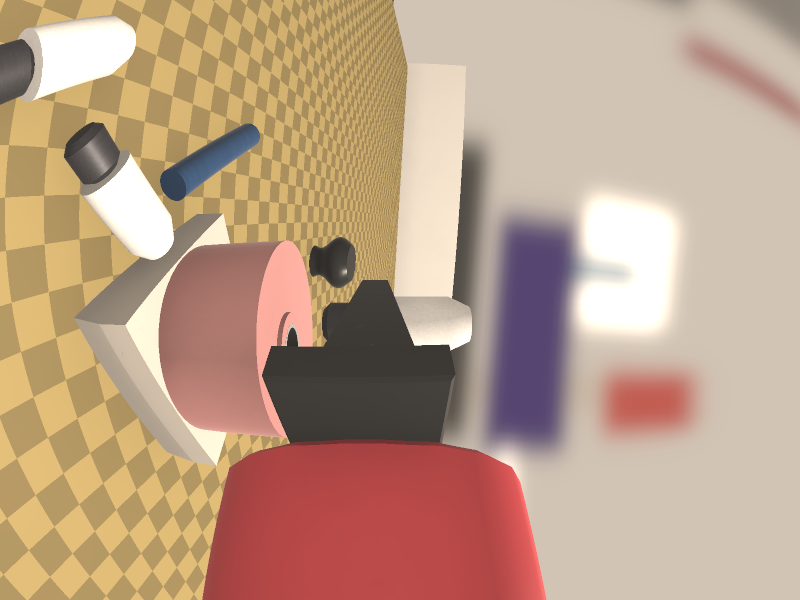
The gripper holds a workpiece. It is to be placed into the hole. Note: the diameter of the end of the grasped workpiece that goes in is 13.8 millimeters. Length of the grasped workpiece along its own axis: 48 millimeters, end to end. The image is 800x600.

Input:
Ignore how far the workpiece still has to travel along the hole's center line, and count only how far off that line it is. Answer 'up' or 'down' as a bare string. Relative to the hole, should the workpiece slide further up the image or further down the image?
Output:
down
